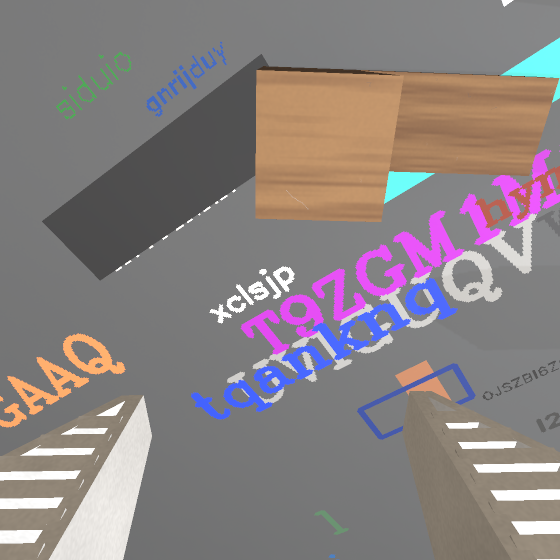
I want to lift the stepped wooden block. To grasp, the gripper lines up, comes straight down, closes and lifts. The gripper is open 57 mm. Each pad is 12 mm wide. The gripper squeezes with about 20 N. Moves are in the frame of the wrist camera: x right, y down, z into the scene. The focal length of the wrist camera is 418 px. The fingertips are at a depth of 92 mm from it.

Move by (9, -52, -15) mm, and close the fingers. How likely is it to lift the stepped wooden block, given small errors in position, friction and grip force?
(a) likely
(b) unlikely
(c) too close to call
c

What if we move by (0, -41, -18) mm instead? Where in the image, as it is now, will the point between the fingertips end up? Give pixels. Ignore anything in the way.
(276, 215)

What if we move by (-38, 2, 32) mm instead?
(149, 384)

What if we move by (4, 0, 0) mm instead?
(294, 414)
